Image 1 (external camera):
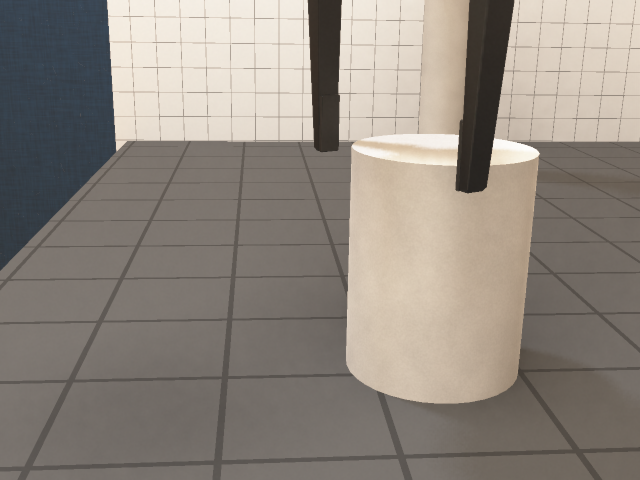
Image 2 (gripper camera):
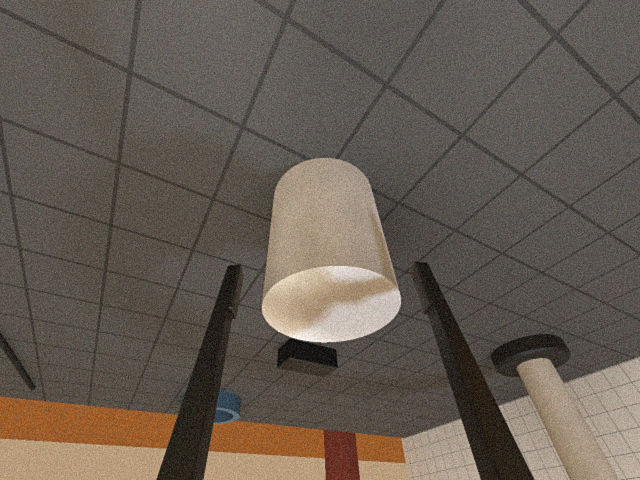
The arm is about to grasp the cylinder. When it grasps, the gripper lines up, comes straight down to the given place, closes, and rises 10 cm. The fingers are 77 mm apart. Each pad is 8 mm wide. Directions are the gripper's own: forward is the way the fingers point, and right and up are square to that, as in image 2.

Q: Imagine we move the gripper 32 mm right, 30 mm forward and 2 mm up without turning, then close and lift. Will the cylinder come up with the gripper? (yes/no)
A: no

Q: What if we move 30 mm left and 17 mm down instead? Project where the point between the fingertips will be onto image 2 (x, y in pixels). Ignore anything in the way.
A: (266, 292)

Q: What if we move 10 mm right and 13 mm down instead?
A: (347, 285)

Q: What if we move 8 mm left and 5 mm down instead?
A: (311, 275)

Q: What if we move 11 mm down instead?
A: (327, 283)

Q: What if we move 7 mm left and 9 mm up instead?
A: (312, 255)

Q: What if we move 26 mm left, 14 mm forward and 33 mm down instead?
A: (277, 287)
